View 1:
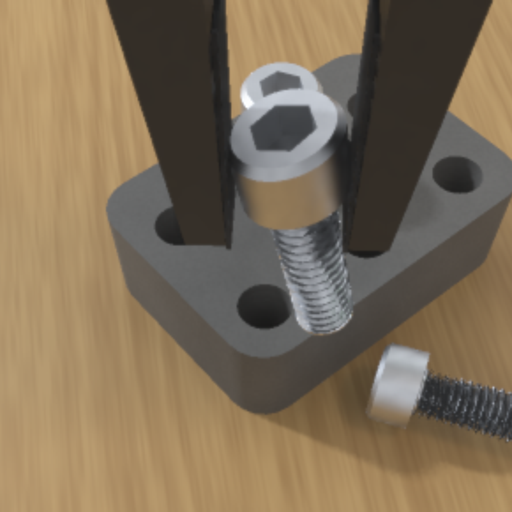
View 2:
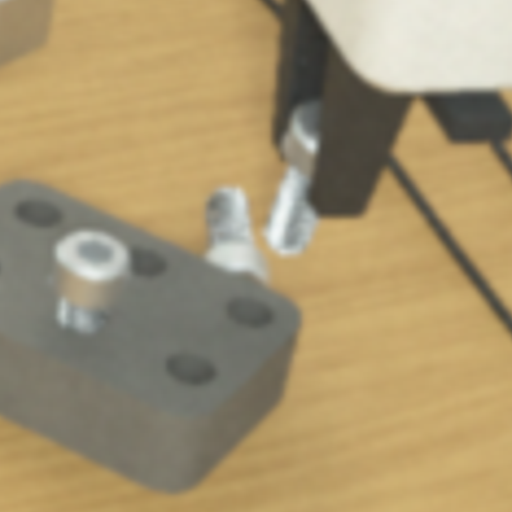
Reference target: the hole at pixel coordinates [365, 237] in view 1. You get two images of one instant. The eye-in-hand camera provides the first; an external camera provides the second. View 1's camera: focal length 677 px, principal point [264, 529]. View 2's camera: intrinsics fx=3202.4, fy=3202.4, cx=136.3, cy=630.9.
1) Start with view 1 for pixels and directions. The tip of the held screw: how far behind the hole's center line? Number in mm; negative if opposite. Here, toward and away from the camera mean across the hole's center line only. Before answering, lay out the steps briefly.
View 1: tip at [325, 312], hole at [365, 237]
View 2: tip at [286, 238], hole at [143, 262]
Let g be the gap along the axis, d the offset away from view 1's camera, and s the offset to the right in view 1
s ≈ -5.2 mm
In view 1 it looks -12.4 mm out along the axis: 0.71 g + 0.71 d + 0.02 s = -12.4
In view 2 it looks 11.1 mm out along the axis: 0.83 g - 0.17 d + 0.53 s = 11.1
Solving: g = 10.9 mm, d = -28.2 mm
Final answer: -28.2
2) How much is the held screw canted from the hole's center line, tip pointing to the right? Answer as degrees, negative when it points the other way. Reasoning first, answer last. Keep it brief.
Tip at [325, 312]
30 mm back along its center line: [290, 159]
If it were straight, that would be at [344, 157]
The difference has a component of 53.4 px to the left
At about 7.75 px/mm, that's 53.4 / 7.75 = 6.9 mm
Its back end leans asin(6.9 / 30) = 13° that way, so its tip points to the right
Final answer: 13
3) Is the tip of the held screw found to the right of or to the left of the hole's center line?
left
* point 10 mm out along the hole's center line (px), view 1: [372, 196]
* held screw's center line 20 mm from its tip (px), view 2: [311, 173]
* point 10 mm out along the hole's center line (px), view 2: [151, 223]
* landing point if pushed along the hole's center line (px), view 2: [276, 279]
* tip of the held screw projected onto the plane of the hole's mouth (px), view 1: [320, 351]
